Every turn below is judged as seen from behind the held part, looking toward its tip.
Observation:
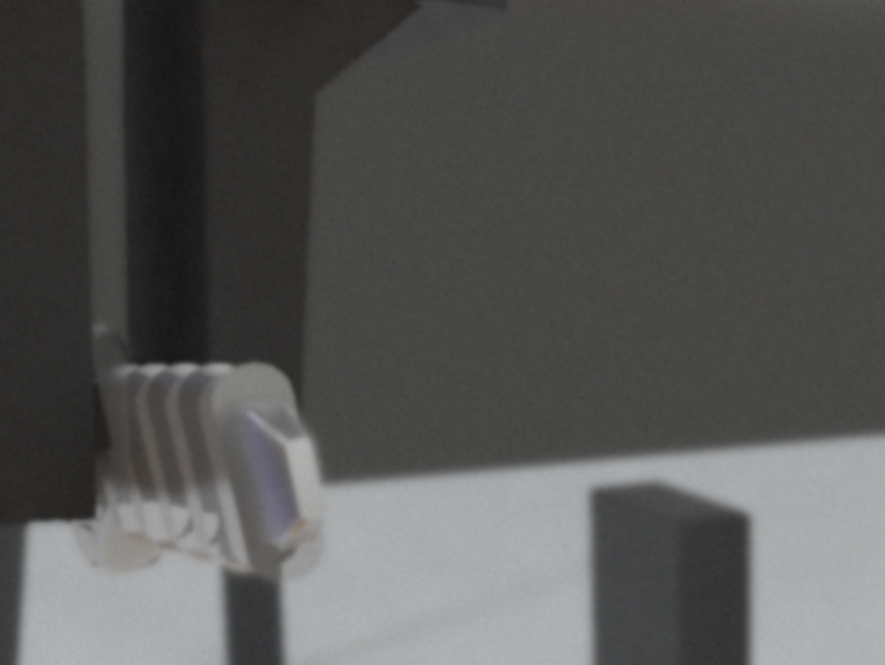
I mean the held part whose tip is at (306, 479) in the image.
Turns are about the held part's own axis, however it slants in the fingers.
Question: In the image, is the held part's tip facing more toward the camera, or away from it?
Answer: Toward
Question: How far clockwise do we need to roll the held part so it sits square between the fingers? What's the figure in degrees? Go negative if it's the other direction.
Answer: -11
